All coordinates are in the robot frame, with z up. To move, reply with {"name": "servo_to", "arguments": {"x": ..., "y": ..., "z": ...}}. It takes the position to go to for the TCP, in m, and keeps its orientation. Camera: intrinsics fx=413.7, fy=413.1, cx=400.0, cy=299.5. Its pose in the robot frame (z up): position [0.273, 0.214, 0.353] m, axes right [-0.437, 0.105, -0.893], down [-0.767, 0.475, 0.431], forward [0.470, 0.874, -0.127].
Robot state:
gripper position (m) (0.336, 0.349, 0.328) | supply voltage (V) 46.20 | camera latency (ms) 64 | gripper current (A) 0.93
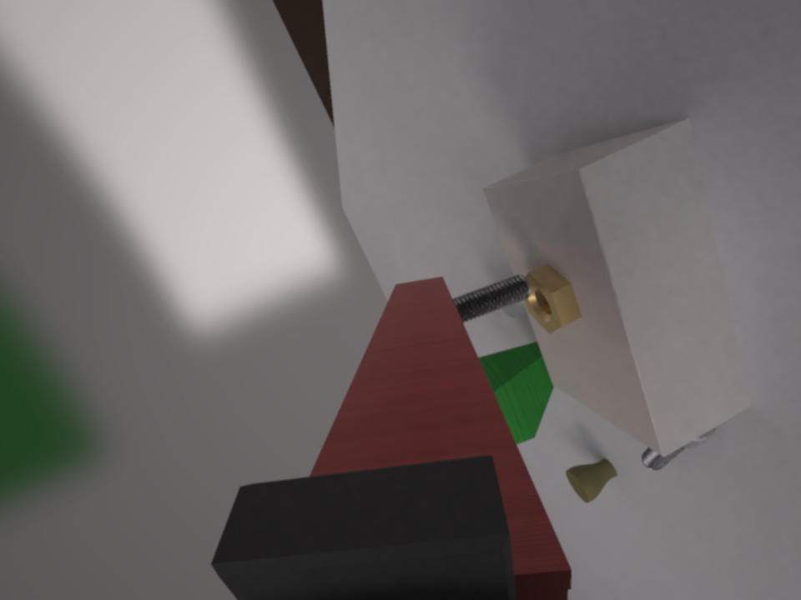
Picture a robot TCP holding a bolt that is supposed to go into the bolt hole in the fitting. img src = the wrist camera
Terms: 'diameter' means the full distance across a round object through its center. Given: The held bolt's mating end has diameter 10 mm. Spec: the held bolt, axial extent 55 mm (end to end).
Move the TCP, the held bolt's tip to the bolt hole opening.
{"name": "servo_to", "arguments": {"x": 0.329, "y": 0.353, "z": 0.325}}
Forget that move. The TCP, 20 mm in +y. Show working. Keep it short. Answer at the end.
Now at (0.336, 0.349, 0.328)
Move by (0.000, 0.020, 0.000)
x: 0.336 + 0.000 = 0.336
y: 0.349 + 0.020 = 0.369
z: 0.328 + 0.000 = 0.328
So: {"name": "servo_to", "arguments": {"x": 0.336, "y": 0.369, "z": 0.328}}
